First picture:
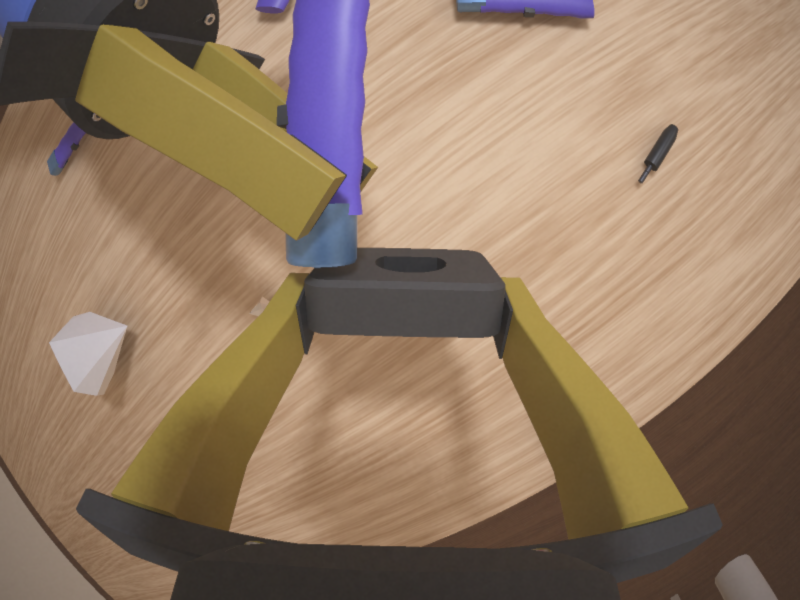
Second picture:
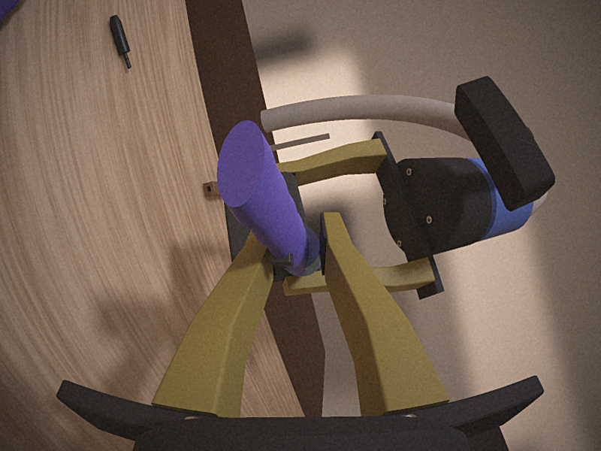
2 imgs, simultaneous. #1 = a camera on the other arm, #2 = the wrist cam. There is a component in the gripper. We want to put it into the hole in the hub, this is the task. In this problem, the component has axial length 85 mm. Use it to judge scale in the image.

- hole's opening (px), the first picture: [410, 262]
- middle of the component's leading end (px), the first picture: [321, 261]
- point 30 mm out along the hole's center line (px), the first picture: [413, 168]
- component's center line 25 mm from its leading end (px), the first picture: [321, 173]
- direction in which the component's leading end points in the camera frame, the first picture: [-0.02, 0.97, 0.26]
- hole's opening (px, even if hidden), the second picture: [264, 218]
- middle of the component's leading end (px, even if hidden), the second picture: [302, 256]
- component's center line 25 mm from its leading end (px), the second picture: [292, 241]
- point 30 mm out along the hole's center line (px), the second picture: [252, 192]
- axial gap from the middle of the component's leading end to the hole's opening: 4 mm
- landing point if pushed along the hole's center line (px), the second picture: [302, 258]
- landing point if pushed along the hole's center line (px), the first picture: [322, 274]

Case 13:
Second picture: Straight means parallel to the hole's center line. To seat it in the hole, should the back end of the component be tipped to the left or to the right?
right

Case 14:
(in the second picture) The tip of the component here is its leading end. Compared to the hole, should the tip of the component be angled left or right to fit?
Left.

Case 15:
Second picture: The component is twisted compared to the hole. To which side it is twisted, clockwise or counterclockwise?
Clockwise

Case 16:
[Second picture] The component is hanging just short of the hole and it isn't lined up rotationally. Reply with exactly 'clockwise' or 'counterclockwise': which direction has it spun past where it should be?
clockwise

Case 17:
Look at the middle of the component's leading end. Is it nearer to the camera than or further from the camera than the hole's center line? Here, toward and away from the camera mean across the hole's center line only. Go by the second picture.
nearer

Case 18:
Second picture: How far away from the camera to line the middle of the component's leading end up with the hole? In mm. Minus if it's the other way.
27
